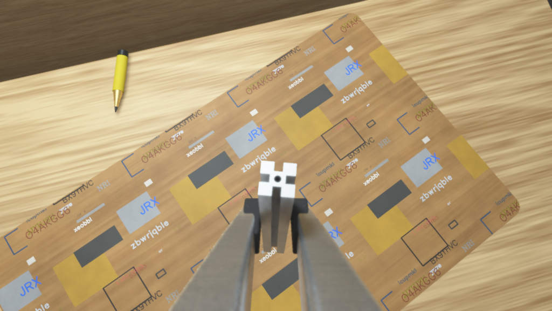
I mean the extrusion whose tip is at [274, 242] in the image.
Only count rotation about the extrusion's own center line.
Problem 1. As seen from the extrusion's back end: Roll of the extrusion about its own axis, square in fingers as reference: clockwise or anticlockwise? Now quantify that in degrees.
clockwise, 5 degrees
